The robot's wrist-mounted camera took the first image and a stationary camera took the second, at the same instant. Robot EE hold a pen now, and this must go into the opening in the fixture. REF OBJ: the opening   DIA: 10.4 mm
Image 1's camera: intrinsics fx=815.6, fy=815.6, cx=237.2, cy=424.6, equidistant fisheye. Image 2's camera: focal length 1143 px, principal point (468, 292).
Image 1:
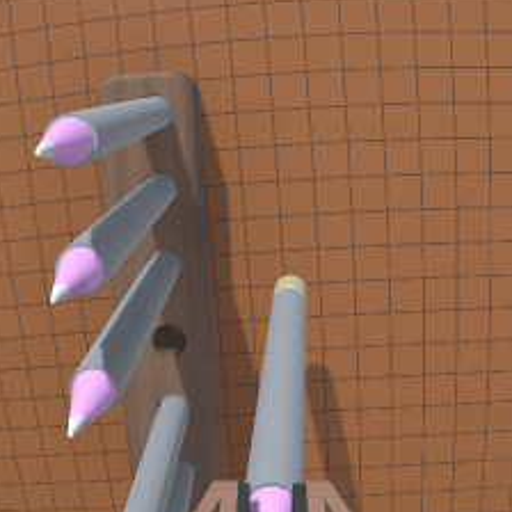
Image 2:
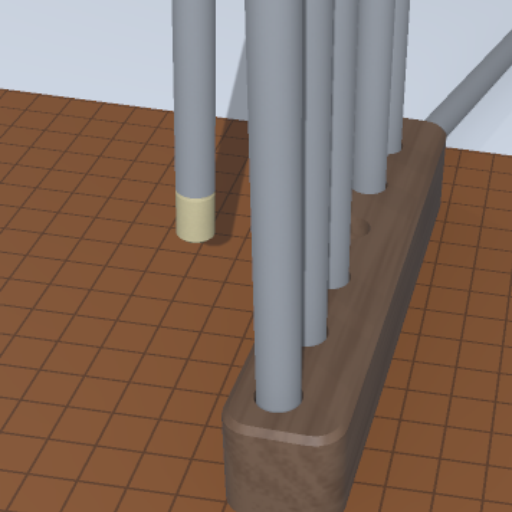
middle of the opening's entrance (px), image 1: (169, 340)
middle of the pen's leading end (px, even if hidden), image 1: (290, 290)
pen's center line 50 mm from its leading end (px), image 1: (285, 353)
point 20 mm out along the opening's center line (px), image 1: (159, 364)
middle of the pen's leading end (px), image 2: (195, 235)
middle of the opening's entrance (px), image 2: (350, 227)
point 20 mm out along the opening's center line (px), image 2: (352, 159)
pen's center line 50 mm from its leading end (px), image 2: (194, 47)
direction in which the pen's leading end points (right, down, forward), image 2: [-0.13, 0.81, 0.57]
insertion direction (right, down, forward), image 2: [-0.09, 0.80, 0.60]
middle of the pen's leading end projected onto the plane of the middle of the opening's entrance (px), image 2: (195, 236)
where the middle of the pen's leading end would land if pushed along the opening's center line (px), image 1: (290, 289)
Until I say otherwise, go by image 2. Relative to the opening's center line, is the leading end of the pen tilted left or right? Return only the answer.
left
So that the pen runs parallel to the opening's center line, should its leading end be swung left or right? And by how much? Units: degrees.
right, 3°
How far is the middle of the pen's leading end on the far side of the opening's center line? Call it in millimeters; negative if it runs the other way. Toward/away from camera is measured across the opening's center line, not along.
-4
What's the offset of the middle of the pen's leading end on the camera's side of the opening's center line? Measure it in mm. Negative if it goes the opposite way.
4
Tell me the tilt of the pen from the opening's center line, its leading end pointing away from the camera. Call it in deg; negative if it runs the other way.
-1
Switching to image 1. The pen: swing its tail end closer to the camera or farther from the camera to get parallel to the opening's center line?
closer
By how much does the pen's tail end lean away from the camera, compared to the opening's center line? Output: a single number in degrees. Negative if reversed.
2
